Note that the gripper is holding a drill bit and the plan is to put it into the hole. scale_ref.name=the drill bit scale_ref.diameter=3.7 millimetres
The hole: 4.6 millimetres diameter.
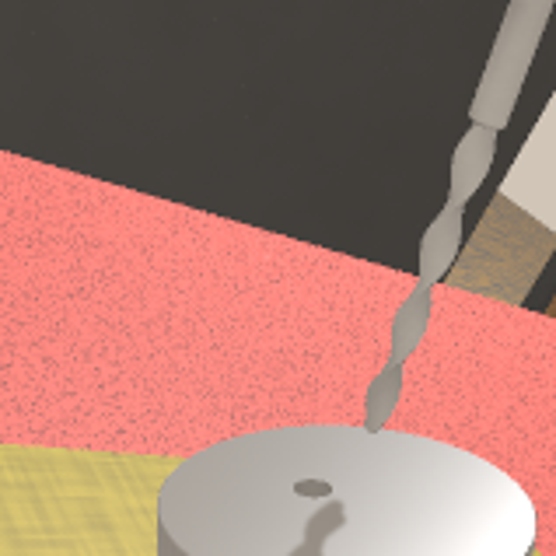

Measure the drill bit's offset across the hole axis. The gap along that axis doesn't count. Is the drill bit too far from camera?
Yes
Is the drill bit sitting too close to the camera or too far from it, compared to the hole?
Too far
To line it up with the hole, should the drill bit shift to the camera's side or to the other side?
the camera's side
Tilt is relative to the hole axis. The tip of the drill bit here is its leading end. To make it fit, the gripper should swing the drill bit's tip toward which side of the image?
Right
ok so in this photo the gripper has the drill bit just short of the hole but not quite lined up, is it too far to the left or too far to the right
too far to the right
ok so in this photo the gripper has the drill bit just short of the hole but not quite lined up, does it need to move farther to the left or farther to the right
farther to the left
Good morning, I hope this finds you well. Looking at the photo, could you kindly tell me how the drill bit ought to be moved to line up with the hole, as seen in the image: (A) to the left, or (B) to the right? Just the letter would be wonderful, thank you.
A
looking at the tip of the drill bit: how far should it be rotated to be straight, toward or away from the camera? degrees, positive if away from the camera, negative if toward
-9.2°
